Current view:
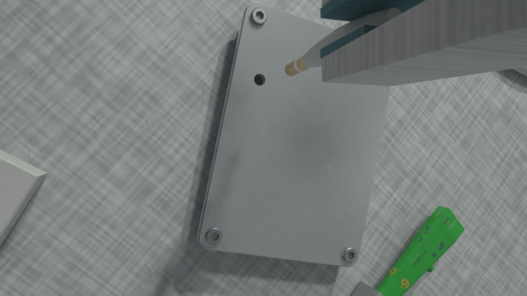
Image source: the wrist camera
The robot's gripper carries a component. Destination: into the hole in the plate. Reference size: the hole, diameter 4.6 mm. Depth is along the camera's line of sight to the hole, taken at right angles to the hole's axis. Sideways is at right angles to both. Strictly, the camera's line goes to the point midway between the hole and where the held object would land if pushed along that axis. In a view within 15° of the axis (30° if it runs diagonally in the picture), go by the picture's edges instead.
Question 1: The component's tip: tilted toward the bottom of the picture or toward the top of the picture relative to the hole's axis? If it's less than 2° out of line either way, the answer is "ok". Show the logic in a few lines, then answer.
Tip at x=290, y=69
50 mm back along its center line: x=384, y=22
If it were straight, that would be at x=384, y=28
The difference has a component of 5.3 px toward the top of the picture
At about 5.05 px/mm, that's 5.3 / 5.05 = 1.0 mm
Its rear end leans asin(1.0 / 50) = 1° that way, so its tip points toward the bottom of the picture
Final answer: ok
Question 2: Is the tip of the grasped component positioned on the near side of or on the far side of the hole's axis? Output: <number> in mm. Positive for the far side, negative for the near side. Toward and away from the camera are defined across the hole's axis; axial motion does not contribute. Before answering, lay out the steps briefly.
Tip at x=290, y=69, hole at x=259, y=79
Gap along the axis ≈ 29.7 mm
Pushed straight in, it lands at x=261, y=82
Its miss has a component of 0.3 px to the far side
Scale that way ≈ 2.45 px/mm
Offset = 0.3 / 2.45 = 0.1 mm
Final answer: 0.1
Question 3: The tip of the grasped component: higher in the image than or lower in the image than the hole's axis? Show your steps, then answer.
Tip at x=290, y=69, hole at x=259, y=79
Gap along the axis ≈ 29.7 mm
Pushed straight in, it lands at x=261, y=82
Its miss has a component of 3.6 px toward the bottom of the picture
Scale that way ≈ 2.63 px/mm
Offset = 3.6 / 2.63 = 1.4 mm
Final answer: lower
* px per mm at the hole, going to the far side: 2.5
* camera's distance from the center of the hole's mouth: 16.0 cm
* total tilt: 1°
